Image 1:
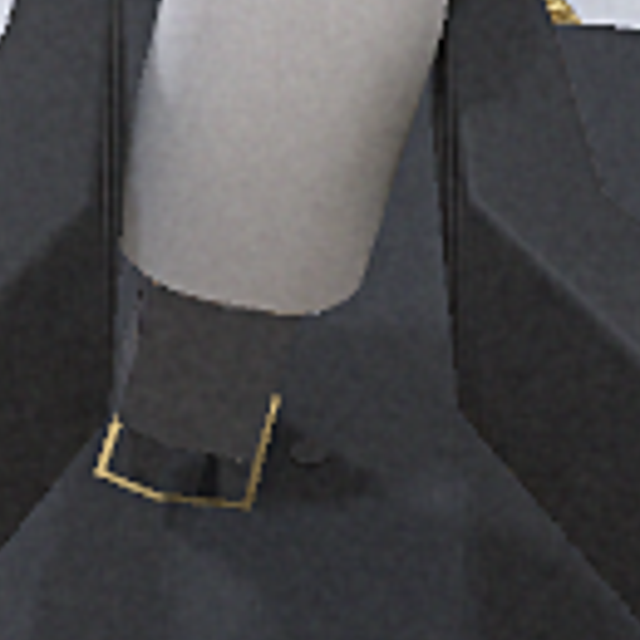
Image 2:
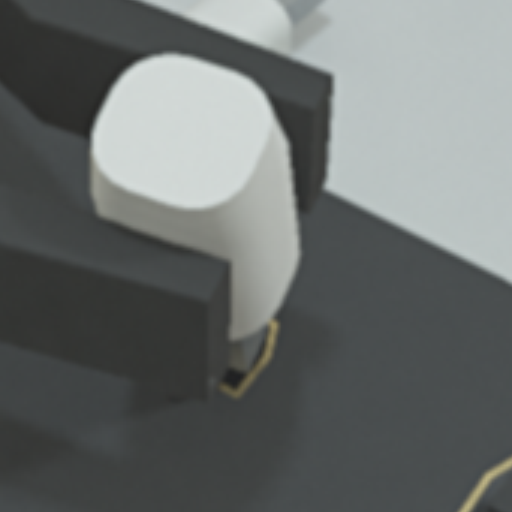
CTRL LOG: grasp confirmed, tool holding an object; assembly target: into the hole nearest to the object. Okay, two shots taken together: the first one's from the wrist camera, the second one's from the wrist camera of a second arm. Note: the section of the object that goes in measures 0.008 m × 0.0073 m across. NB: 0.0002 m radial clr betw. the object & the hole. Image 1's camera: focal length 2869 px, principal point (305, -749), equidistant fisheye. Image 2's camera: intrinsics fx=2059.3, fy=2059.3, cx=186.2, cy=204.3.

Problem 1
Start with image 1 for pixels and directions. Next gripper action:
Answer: Tilt the object's back end 14° left, pivoting on its tip. Roll it 10° clockwise, as seen from its back end. Then guide it straight in.
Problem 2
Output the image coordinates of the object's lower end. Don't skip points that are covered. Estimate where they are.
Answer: (185, 403)
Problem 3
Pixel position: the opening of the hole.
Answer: (186, 444)
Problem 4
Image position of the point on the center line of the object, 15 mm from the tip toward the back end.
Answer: (249, 185)
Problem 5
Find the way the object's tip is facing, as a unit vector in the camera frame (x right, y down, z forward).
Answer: [-0.24, 0.93, 0.29]
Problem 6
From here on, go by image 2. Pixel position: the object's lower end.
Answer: (221, 321)
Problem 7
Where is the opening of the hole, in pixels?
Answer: (219, 339)
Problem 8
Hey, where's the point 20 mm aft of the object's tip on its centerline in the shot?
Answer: (200, 219)
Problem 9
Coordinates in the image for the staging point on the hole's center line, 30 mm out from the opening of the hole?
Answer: (223, 108)
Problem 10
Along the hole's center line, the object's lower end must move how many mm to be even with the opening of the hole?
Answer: 2.8 mm
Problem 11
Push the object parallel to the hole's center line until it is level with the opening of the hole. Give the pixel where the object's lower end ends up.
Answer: (221, 340)
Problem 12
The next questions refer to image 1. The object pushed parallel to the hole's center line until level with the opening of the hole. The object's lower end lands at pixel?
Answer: (186, 442)
